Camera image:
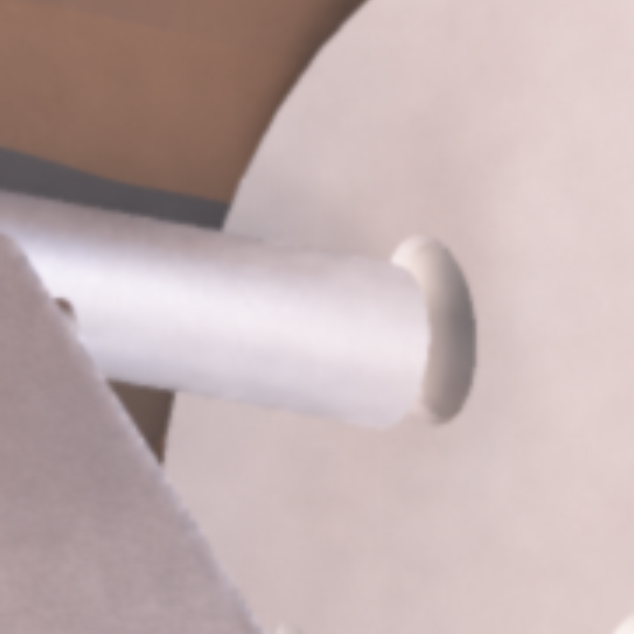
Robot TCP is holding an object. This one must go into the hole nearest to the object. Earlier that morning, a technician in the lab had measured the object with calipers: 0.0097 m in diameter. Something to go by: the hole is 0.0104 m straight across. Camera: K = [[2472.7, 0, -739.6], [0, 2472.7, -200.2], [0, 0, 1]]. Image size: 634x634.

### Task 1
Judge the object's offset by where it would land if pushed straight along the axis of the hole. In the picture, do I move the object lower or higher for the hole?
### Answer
Move it higher in the picture.
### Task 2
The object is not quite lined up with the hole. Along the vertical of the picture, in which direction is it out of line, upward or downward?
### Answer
Downward
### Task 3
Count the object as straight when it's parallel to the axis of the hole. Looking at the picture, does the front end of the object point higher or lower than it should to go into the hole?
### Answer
lower
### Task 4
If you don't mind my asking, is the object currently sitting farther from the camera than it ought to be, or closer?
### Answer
closer
